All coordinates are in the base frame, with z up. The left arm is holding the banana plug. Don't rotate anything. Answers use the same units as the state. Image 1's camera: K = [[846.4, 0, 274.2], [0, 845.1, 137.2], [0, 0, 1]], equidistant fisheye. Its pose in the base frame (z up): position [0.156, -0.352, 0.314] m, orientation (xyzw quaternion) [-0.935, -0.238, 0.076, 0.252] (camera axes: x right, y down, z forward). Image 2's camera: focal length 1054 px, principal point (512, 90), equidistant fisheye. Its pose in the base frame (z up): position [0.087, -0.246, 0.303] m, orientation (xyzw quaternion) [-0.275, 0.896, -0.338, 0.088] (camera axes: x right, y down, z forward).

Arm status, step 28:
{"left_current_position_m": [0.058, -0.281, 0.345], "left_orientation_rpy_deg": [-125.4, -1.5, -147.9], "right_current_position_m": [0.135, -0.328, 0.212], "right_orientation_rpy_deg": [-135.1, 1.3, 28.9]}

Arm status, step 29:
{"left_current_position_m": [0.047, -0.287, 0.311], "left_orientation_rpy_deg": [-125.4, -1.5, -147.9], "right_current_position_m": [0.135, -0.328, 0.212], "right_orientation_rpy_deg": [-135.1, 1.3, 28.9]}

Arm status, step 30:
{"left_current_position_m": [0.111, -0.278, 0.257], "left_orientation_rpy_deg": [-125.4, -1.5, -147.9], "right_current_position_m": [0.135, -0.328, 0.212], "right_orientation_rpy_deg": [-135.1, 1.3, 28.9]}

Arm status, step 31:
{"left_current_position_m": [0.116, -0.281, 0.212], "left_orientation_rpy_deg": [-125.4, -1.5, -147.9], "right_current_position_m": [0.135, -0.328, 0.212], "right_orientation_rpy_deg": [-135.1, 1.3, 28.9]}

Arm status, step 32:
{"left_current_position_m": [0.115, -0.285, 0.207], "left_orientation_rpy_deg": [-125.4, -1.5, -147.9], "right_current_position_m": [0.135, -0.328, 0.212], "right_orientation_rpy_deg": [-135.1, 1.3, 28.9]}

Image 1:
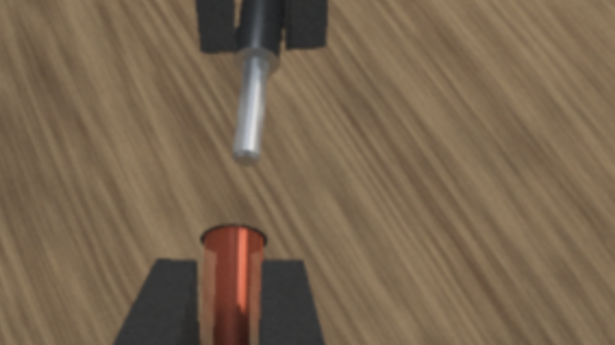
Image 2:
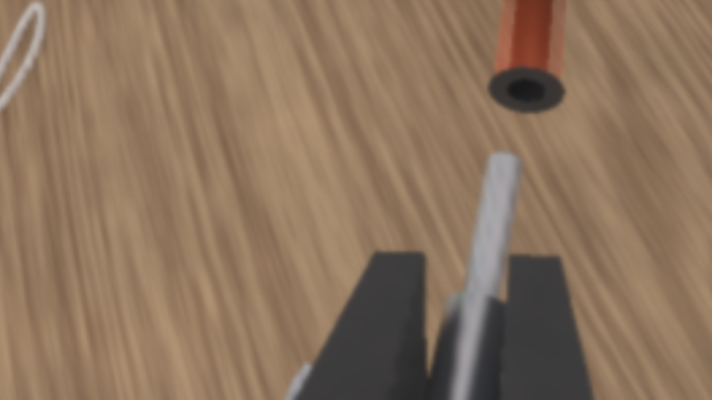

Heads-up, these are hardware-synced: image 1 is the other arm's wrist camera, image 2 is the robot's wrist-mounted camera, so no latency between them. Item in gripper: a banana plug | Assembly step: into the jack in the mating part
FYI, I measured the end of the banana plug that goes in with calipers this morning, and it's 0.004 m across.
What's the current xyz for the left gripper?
[0.115, -0.285, 0.207]
